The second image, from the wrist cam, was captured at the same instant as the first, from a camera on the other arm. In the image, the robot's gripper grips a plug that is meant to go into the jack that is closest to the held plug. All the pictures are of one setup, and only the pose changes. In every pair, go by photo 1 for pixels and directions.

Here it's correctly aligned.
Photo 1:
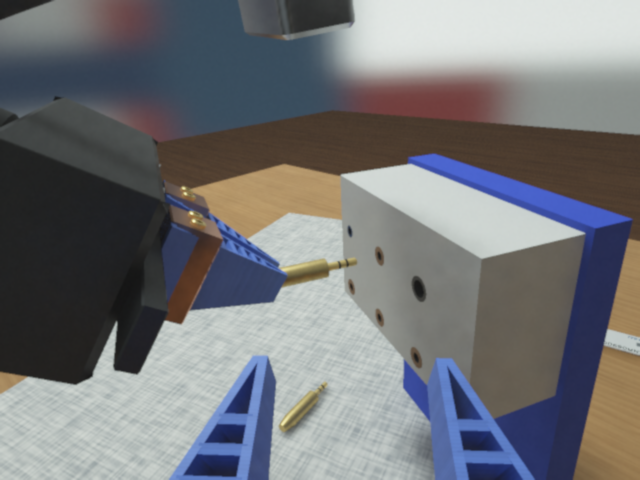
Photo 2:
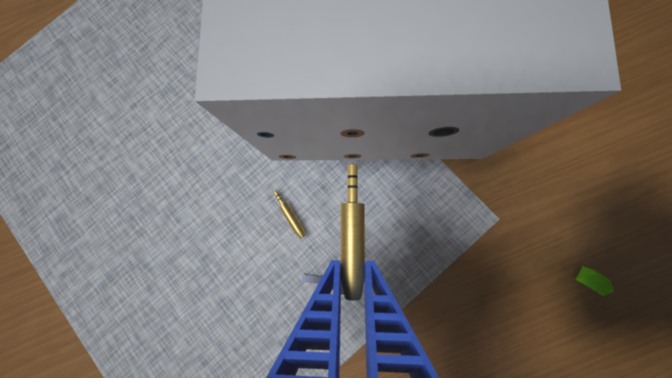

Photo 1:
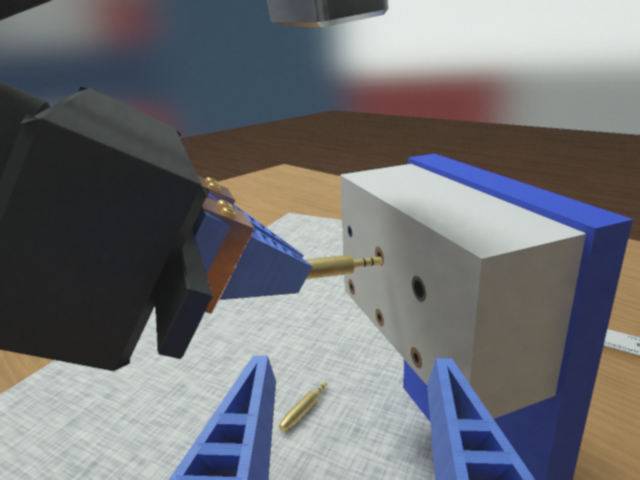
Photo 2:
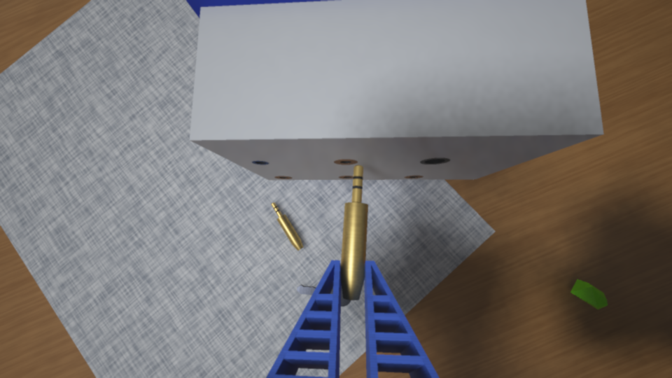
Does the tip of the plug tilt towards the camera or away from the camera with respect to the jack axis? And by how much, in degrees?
1.0 degrees towards

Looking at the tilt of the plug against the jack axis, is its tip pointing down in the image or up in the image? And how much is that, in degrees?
5.5 degrees down

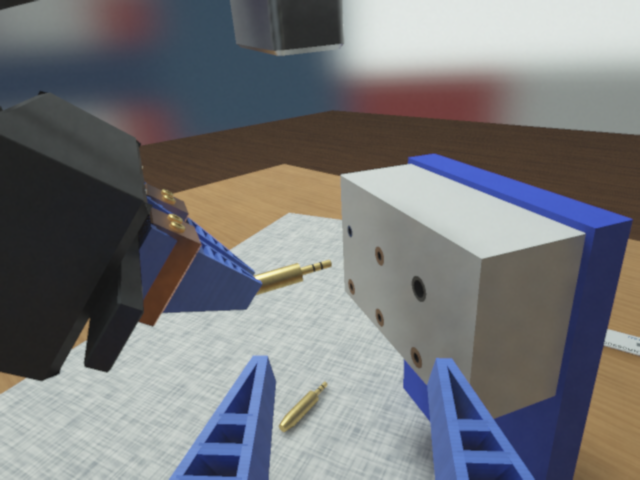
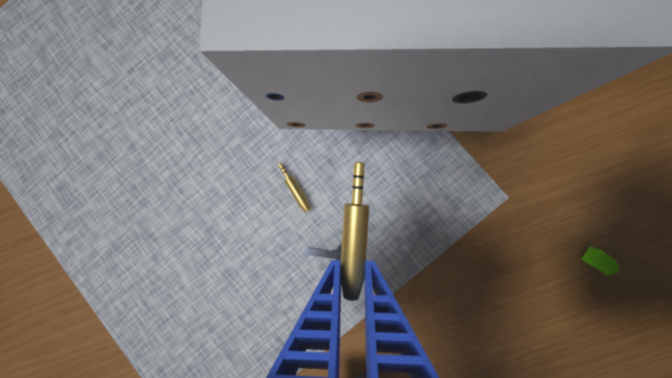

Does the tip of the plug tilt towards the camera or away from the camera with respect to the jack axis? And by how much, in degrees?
4.4 degrees towards

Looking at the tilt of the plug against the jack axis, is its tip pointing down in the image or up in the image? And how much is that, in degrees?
4.0 degrees up
